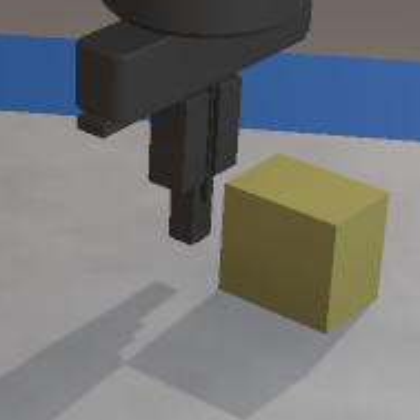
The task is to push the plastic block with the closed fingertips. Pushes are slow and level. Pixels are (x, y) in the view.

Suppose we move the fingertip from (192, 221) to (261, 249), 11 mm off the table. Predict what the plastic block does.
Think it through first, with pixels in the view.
In the view, it goes mostly right.
The center of mass is at (302, 241). Projected to the push's height, it's at (299, 269).
The push's line passes through the center of mass.
Pushing right, through the center of mass, slides it with almost no turn.
Answer: It slides along with almost no turn.
